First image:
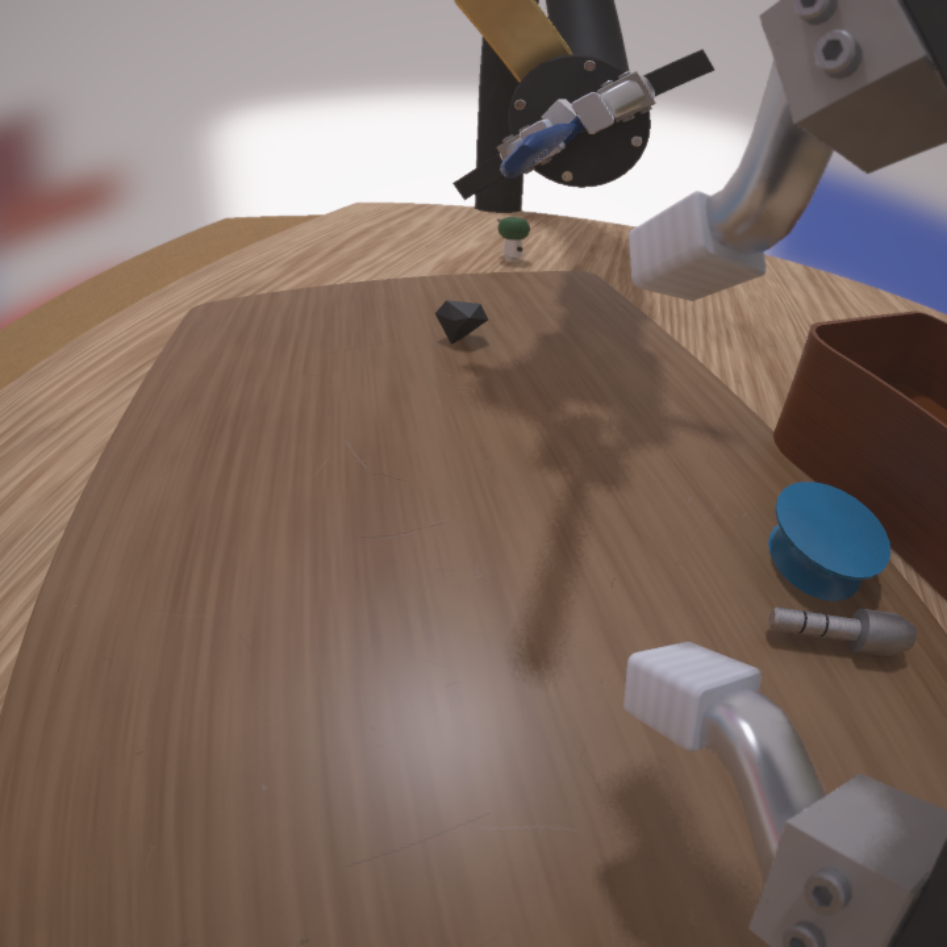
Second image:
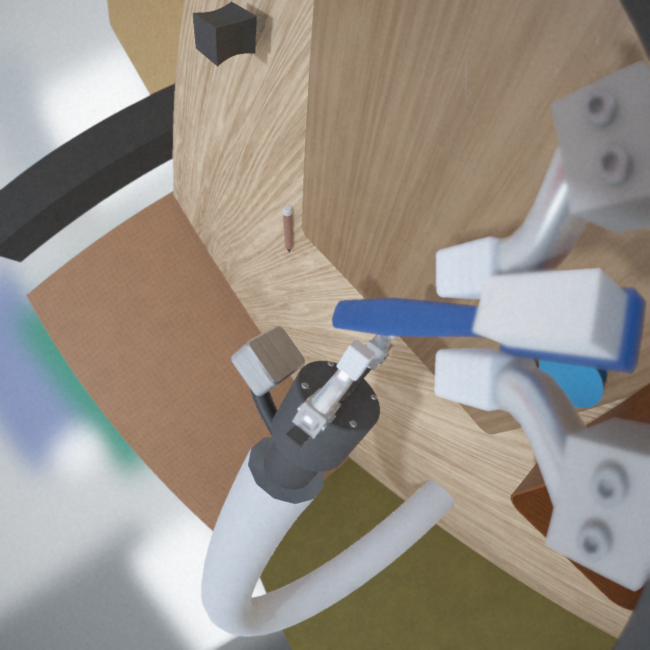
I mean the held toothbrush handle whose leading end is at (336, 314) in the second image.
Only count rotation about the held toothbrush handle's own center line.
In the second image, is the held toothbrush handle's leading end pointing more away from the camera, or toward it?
away
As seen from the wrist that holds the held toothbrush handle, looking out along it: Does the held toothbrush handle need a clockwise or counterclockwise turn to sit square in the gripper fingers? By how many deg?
counterclockwise, 16 degrees
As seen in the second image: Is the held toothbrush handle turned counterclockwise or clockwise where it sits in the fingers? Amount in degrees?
clockwise, 16 degrees
